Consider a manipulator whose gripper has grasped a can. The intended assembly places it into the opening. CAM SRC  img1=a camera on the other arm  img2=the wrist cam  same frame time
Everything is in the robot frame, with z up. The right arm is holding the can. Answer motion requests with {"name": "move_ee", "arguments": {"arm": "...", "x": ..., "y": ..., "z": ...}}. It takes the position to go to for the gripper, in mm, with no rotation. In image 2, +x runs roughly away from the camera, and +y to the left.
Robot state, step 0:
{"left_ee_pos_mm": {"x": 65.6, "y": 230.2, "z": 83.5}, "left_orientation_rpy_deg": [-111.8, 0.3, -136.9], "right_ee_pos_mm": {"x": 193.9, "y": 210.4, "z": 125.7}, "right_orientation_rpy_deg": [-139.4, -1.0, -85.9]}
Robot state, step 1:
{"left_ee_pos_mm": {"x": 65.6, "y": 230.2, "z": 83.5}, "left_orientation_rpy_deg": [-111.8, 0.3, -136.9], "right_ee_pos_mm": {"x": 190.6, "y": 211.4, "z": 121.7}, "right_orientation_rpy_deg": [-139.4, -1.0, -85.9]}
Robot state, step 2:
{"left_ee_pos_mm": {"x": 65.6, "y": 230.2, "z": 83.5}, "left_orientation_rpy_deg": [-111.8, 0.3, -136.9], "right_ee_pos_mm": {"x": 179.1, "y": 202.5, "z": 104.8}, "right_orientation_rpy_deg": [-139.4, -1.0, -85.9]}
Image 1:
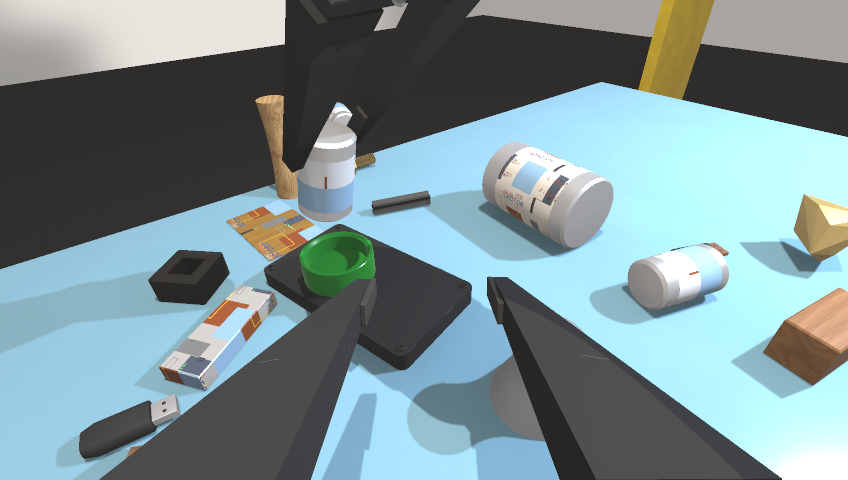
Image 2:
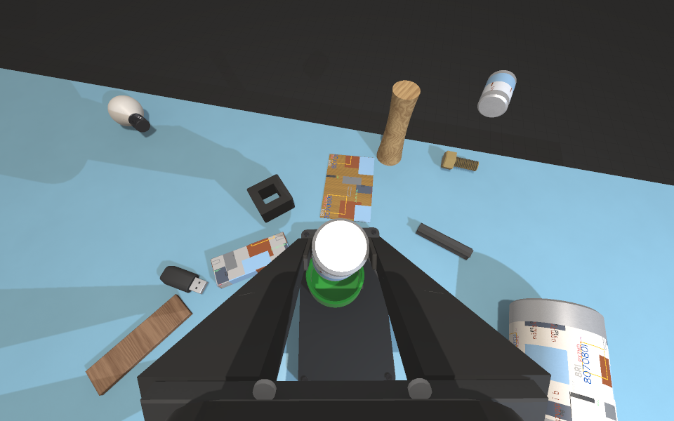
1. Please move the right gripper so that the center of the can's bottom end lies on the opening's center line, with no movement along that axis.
{"name": "move_ee", "arguments": {"arm": "right", "x": 176.4, "y": 202.2, "z": 104.8}}
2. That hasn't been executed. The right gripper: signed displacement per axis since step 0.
{"x": -14.8, "y": -7.9, "z": -20.9}
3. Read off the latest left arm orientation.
[-111.8, 0.3, -136.9]
